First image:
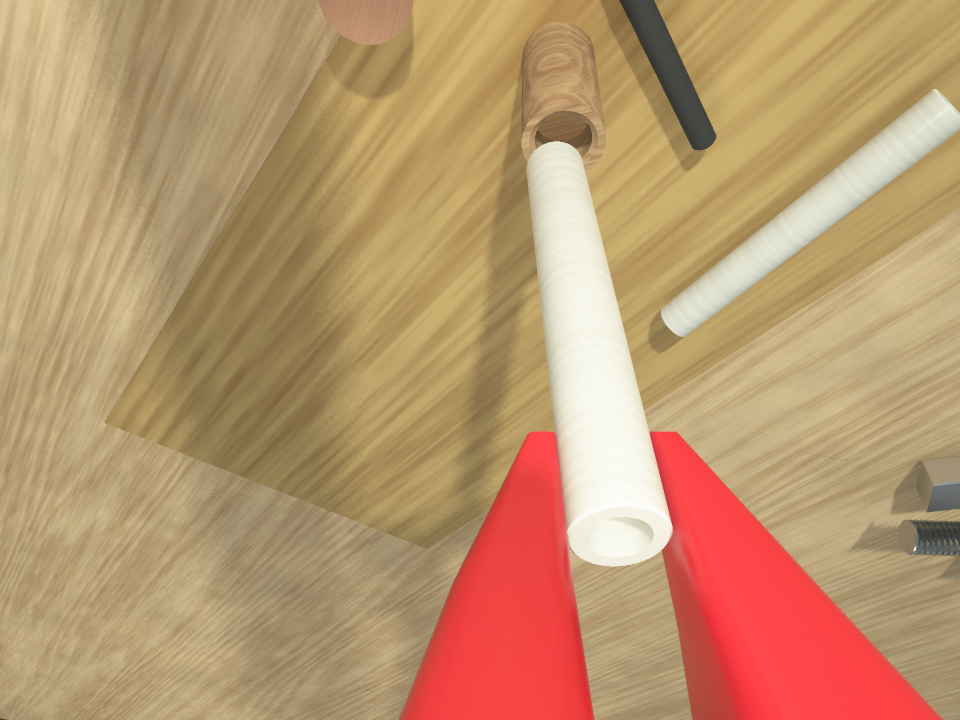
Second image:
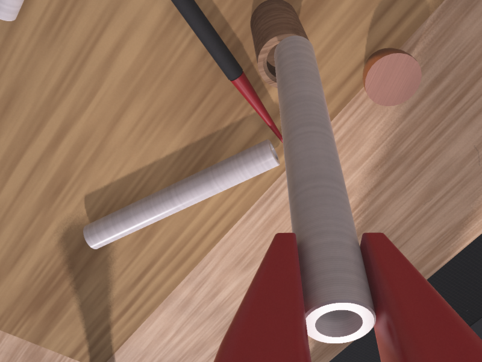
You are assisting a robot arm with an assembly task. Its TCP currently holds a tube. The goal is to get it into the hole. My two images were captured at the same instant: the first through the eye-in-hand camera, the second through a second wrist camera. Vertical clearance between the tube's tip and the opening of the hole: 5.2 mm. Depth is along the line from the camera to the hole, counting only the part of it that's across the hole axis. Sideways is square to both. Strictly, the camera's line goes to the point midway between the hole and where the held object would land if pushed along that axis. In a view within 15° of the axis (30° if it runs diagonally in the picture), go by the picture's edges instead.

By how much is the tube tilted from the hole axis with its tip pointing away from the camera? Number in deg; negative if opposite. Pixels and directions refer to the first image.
6.5

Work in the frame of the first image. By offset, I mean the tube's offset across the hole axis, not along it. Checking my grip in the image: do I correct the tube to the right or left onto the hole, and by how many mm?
Right, 3 mm

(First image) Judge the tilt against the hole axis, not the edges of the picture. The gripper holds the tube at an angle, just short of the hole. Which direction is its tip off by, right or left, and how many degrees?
Left, 3.3 degrees

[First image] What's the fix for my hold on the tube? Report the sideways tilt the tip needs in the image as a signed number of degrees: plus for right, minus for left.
3.3°

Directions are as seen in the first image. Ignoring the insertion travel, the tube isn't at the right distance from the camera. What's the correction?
Bring it closer to the camera.
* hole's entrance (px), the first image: (563, 142)
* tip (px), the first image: (554, 168)
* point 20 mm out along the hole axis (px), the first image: (566, 182)
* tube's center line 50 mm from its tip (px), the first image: (571, 266)
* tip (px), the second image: (294, 54)
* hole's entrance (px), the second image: (286, 62)
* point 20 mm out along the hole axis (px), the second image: (292, 81)
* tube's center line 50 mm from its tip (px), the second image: (306, 126)
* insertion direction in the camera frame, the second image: [-0.04, -0.55, 0.83]
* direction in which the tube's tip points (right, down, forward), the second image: [0.00, -0.65, 0.76]
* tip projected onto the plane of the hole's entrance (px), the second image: (292, 49)
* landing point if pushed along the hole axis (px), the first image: (554, 158)
